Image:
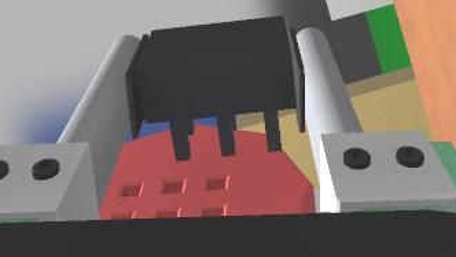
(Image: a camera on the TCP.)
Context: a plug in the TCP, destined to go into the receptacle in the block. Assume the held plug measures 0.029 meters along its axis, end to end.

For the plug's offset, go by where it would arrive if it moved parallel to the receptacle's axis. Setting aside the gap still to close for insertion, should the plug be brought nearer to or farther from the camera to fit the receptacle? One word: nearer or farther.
nearer

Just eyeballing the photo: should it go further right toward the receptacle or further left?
It should go further left.

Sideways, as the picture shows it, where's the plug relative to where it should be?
Too far right

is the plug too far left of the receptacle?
no
